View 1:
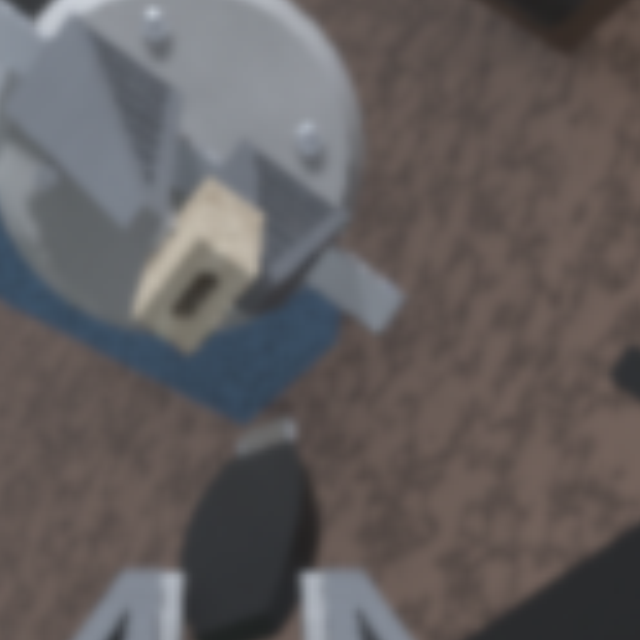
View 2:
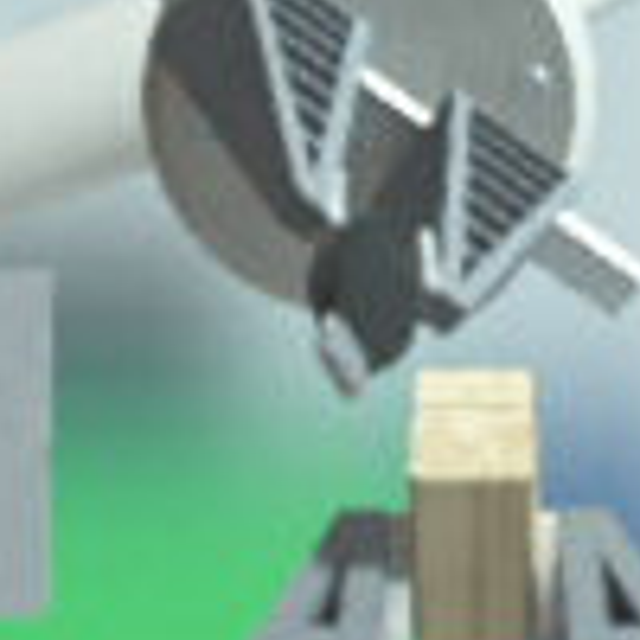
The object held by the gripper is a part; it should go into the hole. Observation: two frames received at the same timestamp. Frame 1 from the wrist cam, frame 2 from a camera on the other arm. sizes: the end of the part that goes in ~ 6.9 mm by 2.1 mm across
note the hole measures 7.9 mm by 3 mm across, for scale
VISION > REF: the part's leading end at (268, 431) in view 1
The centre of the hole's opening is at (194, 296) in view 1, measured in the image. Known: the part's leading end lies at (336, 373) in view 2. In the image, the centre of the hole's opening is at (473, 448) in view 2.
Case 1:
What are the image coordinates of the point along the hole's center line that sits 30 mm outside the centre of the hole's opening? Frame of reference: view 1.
(176, 395)

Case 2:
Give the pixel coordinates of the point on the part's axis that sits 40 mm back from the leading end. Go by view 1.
(240, 601)

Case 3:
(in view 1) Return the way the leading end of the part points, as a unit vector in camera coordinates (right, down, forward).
[0.06, -0.35, 0.93]

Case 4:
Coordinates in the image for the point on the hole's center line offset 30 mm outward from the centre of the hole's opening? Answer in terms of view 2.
(473, 339)

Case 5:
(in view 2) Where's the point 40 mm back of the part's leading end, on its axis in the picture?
(377, 258)

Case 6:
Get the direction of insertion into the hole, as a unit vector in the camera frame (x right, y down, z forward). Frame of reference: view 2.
[0.00, 0.23, -0.97]

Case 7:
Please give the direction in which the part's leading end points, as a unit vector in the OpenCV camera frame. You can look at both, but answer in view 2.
[-0.05, 0.24, -0.97]

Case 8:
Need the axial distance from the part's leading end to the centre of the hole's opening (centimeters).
2.2 cm

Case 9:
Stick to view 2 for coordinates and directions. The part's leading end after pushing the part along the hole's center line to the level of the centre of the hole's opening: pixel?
(321, 455)

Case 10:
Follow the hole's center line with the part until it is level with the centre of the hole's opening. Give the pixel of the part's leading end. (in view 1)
(273, 357)

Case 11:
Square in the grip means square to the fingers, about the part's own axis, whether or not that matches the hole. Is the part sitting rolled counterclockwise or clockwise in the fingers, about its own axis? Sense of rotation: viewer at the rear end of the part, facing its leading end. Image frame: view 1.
Counterclockwise

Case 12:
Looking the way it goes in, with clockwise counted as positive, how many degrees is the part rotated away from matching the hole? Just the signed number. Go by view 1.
+30

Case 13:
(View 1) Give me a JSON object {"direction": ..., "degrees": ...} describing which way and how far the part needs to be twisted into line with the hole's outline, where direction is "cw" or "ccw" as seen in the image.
{"direction": "ccw", "degrees": 30}

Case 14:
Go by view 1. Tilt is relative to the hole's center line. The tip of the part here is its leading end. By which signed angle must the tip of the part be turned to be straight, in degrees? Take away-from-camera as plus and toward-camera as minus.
-2°

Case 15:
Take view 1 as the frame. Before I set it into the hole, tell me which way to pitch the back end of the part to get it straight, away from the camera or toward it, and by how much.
Away from the camera by 2°

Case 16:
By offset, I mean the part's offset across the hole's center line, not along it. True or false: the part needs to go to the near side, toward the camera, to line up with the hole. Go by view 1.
True

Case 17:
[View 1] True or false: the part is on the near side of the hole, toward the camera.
False

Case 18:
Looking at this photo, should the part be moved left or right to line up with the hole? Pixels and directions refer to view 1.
It should be moved left.

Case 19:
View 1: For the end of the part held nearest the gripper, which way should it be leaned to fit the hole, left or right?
right

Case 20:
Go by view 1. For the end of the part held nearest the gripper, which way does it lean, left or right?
left

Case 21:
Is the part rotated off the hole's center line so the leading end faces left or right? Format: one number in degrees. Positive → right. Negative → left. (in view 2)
-3

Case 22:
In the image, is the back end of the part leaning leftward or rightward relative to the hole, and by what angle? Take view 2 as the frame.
Rightward, 3°

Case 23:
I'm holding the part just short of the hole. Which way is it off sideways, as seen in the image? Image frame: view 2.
Left.

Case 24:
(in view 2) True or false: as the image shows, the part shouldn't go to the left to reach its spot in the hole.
True
